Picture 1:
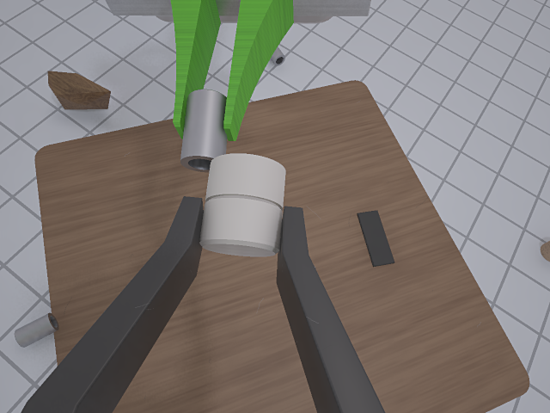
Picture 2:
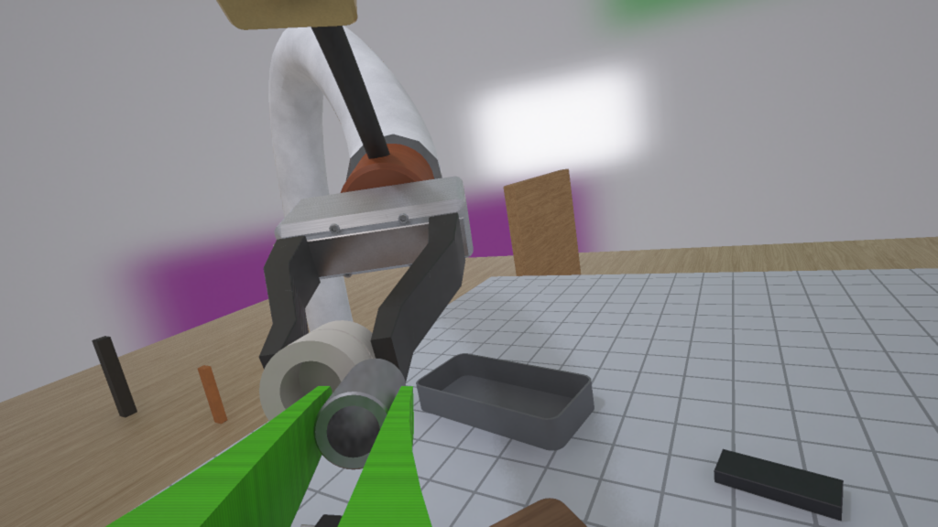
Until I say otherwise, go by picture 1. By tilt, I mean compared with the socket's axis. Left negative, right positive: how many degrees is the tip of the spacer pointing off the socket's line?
3°
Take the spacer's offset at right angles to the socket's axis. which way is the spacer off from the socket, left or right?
left
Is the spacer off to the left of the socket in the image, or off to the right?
It's off to the left.
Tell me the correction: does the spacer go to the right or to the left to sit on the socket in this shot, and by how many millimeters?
To the right, 17 millimeters
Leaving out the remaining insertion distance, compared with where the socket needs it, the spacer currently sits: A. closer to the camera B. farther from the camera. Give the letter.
B
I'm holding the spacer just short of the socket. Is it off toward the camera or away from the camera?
It's off away from the camera.
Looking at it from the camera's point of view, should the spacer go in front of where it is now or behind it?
front
